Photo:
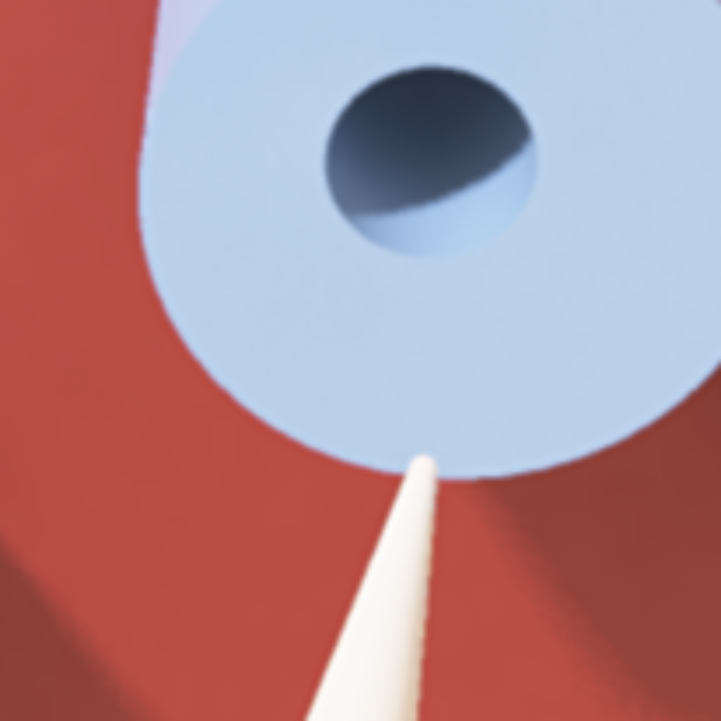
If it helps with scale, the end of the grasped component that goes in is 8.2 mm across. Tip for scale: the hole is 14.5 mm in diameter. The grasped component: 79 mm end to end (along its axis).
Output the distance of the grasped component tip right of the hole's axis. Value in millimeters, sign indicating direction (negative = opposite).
-1.5
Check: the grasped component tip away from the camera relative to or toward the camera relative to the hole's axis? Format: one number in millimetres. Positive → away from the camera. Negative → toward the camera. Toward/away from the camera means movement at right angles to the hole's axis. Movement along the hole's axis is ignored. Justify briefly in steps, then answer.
Leading end at (424, 467), hole at (430, 163)
Gap along the axis ≈ 12.8 mm
Pushed straight in, it lands at (419, 371)
Its miss has a component of 207.5 px away from the camera
Scale that way ≈ 12.83 px/mm
Offset = 207.5 / 12.83 = 16.2 mm
Answer: 16.2
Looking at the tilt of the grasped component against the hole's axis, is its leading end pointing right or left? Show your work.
Leading end at (424, 467)
20 mm back along its center line: (381, 647)
If it were straight, that would be at (433, 640)
The difference has a component of 52.0 px left
At about 16.41 px/mm, that's 52.0 / 16.41 = 3.2 mm
Its back end leans asin(3.2 / 20) = 9° that way, so its leading end points right
Answer: Right
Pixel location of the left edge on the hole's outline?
(324, 169)
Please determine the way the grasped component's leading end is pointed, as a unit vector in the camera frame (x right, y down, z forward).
[0.16, -0.52, 0.84]
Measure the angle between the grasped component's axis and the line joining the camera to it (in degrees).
34
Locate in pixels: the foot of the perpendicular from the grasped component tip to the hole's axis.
(436, 251)
